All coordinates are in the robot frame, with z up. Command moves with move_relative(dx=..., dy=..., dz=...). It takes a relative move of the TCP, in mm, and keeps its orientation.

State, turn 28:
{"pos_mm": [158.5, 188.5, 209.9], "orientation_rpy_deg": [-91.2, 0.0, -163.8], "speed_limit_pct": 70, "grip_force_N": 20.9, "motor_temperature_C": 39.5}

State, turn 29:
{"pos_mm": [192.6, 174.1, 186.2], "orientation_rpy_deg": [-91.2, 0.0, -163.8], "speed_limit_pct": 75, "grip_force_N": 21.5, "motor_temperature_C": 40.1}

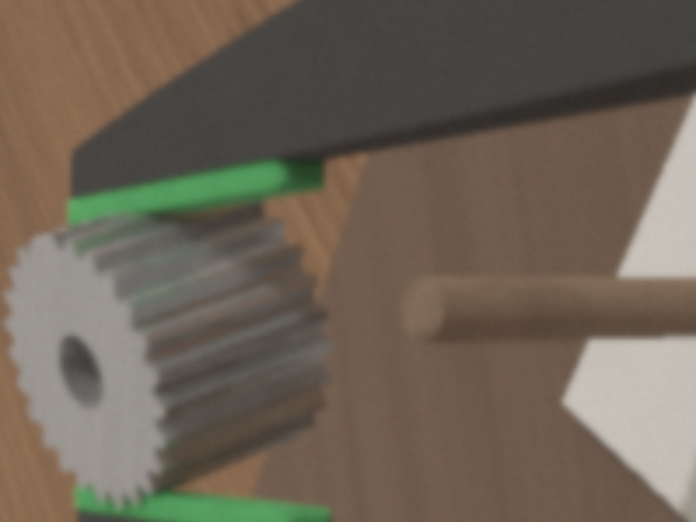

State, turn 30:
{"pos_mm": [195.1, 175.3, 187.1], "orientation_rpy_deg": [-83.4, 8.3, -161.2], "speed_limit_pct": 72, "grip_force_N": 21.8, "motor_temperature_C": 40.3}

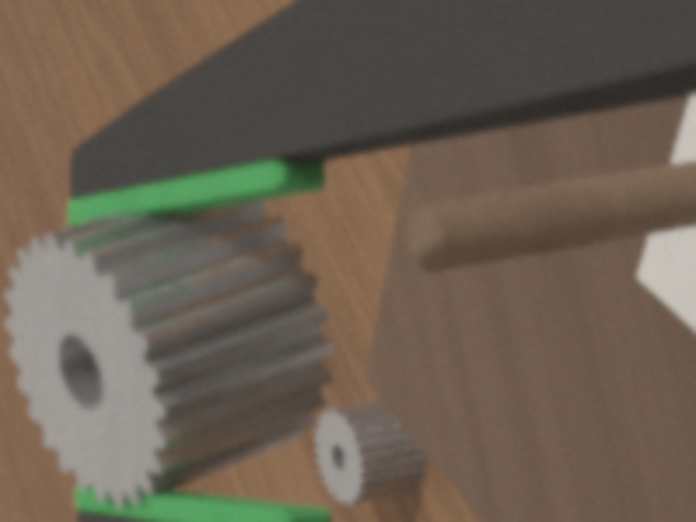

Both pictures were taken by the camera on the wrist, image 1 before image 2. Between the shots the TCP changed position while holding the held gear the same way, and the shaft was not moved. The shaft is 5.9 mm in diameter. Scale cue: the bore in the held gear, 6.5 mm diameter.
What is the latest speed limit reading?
72%
